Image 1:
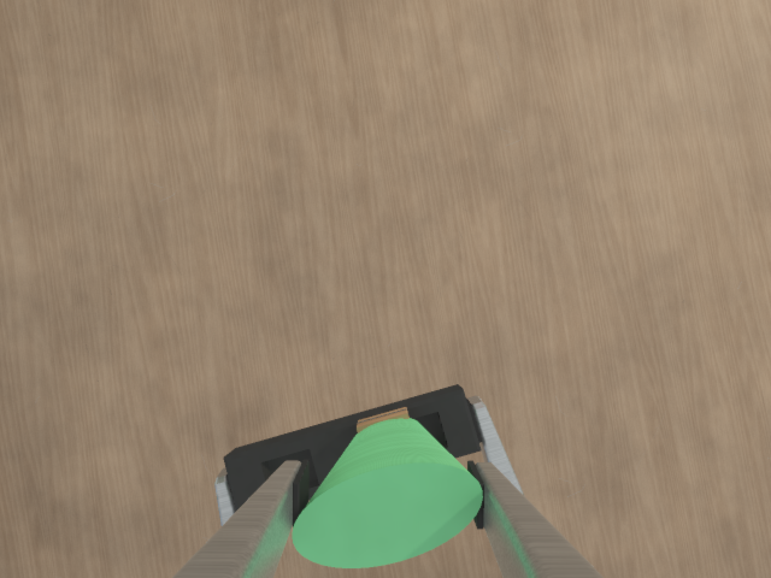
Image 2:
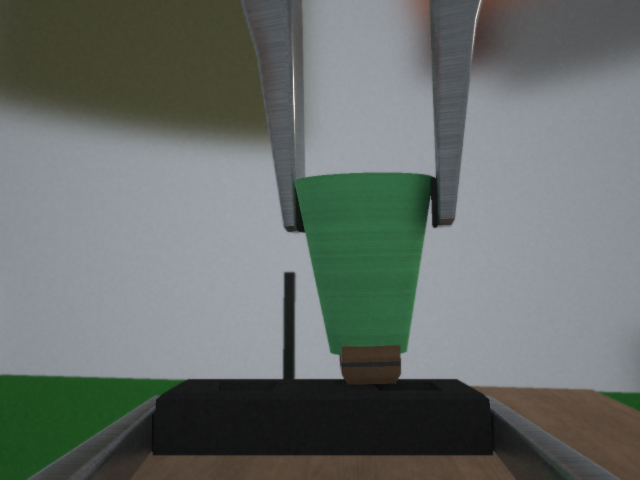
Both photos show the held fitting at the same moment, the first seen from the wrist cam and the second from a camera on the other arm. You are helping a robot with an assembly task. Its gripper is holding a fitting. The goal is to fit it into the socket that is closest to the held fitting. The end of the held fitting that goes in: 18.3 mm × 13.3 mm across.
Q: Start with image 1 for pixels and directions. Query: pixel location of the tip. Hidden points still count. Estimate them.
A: (387, 428)
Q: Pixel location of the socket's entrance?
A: (419, 436)
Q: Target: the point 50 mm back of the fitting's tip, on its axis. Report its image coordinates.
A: (387, 487)
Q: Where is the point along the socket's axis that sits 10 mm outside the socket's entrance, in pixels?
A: (420, 443)
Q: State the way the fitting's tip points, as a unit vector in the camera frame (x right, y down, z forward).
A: [0.00, -0.03, 1.00]
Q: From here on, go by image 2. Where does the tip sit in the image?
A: (369, 378)
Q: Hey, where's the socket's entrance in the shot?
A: (405, 385)
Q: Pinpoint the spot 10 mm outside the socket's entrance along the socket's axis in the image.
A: (404, 352)
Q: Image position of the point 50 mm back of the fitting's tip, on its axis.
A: (365, 225)
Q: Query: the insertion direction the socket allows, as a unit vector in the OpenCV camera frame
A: [0.00, 0.99, -0.15]
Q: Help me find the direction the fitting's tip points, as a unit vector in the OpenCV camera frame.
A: [0.02, 1.00, -0.05]
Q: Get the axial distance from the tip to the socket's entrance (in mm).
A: 0.9 mm
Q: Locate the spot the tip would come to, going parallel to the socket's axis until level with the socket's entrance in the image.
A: (369, 381)
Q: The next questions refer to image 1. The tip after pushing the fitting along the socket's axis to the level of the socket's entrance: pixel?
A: (387, 427)
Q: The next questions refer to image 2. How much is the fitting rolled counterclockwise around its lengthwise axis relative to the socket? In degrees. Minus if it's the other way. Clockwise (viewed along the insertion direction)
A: 0
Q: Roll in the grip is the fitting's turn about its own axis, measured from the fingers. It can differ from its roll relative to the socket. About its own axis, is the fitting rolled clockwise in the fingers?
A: no
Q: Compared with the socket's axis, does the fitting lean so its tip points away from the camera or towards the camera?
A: away
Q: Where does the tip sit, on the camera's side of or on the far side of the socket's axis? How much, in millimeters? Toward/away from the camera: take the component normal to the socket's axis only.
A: far side, 4.7 mm
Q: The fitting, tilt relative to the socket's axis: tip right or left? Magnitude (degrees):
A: 0°
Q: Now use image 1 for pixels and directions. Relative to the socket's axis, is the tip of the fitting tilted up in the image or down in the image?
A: up
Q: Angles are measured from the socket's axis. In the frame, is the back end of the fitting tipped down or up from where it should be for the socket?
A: down
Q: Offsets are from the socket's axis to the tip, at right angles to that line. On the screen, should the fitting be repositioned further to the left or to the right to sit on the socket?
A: It should be repositioned further to the right.
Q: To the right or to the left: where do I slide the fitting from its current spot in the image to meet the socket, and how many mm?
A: To the right, 11.8 mm
